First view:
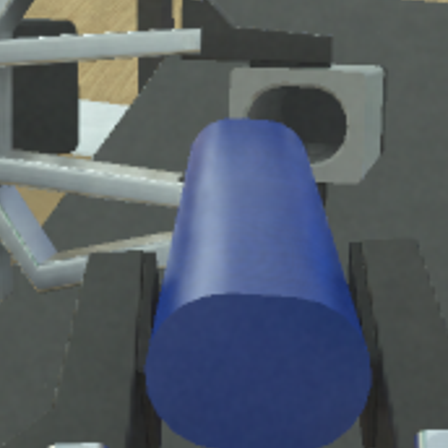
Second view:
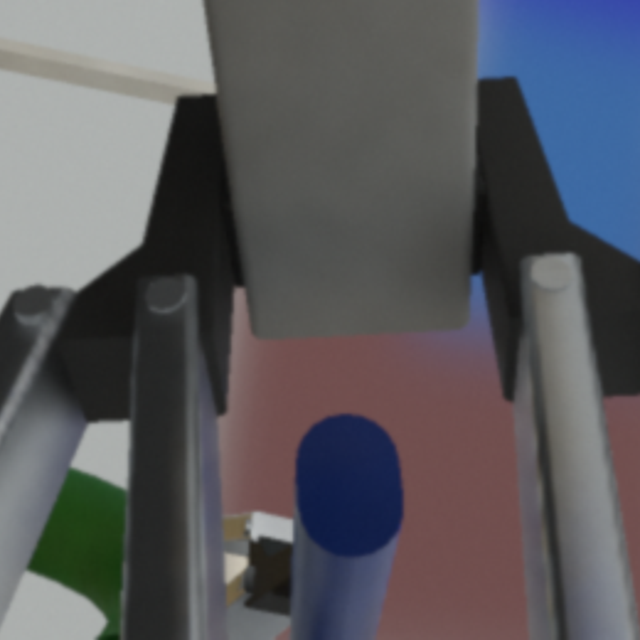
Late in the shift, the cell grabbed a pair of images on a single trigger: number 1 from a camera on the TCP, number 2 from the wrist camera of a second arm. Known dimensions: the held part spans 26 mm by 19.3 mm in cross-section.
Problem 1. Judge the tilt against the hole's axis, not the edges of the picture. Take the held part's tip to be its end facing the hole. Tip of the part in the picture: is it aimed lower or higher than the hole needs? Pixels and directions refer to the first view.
higher
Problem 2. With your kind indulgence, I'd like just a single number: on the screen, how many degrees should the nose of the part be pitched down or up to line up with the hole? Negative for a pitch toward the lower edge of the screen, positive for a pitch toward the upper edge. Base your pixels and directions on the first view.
-5°
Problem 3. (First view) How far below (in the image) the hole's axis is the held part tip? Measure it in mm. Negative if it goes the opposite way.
4
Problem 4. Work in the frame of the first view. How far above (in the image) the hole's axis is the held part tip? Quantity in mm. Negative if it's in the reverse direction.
-4
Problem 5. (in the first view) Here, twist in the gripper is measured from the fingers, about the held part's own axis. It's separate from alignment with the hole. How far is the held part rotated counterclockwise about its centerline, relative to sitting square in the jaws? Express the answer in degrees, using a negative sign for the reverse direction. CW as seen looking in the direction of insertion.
-6
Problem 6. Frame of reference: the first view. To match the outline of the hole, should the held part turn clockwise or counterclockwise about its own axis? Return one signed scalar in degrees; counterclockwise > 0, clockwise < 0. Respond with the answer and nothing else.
3
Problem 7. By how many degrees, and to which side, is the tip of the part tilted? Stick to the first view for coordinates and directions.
12° to the left
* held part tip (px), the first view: (248, 162)
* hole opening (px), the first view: (295, 125)
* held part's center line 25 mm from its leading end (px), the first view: (249, 187)
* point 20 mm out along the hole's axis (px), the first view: (283, 131)
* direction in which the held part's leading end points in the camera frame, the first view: [0.02, -0.21, 0.98]
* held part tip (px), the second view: (349, 482)
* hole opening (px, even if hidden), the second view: (355, 237)
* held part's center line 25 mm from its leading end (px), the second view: (342, 532)
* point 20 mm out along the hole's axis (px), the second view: (360, 327)
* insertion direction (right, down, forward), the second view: [-0.06, -0.82, -0.57]
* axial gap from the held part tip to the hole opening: 60 mm
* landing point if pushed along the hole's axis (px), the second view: (331, 244)
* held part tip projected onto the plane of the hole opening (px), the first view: (290, 138)
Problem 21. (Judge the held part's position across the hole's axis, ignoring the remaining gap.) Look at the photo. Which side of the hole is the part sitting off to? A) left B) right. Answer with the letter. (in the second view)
A
